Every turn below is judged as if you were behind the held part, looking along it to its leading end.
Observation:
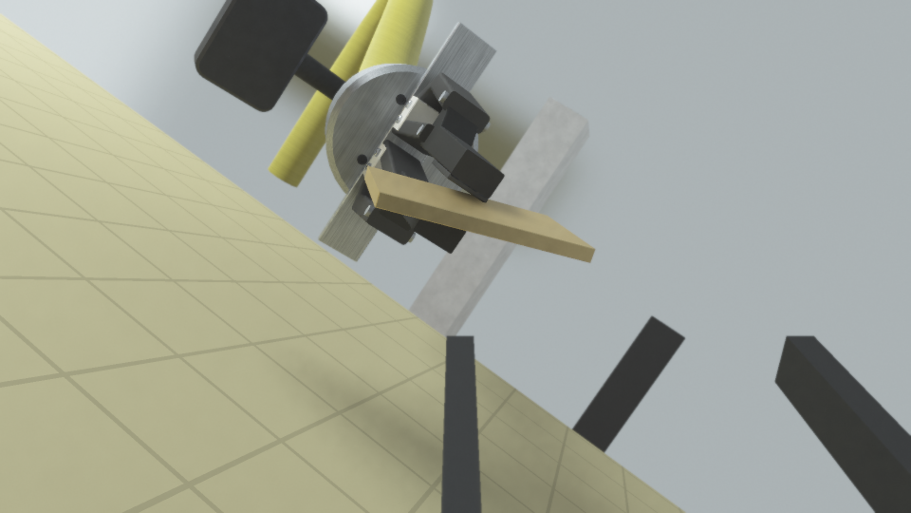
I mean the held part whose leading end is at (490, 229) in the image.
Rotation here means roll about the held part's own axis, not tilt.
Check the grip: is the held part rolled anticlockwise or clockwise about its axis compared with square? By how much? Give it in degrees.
clockwise, 17.5 deg
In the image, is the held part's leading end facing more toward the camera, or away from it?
toward
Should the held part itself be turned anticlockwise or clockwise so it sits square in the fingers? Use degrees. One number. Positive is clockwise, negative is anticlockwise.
-17.5
